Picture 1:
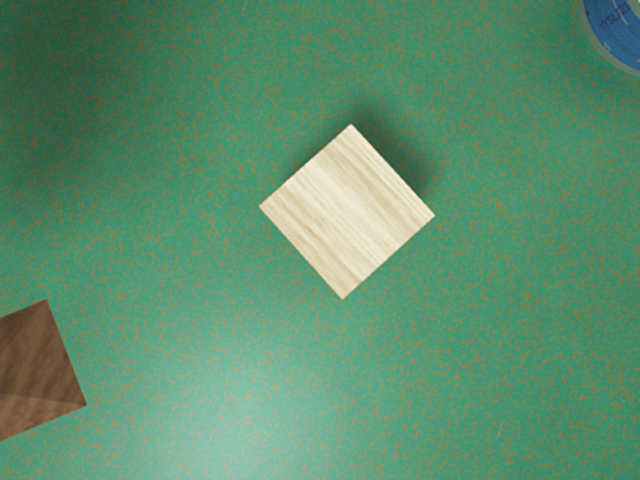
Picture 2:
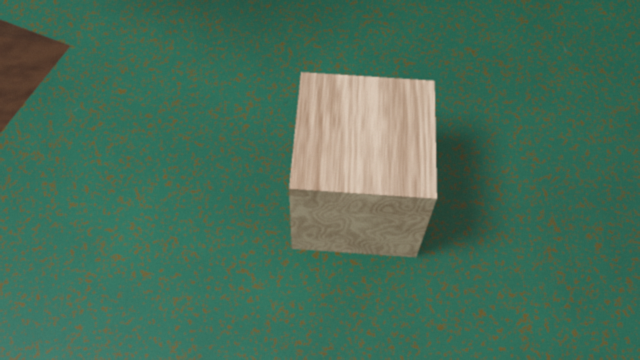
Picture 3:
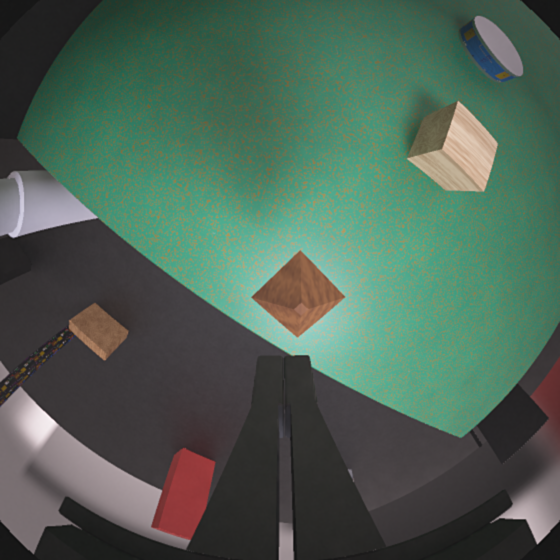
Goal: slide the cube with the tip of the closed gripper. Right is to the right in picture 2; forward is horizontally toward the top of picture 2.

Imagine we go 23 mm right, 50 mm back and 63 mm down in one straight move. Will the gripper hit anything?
No
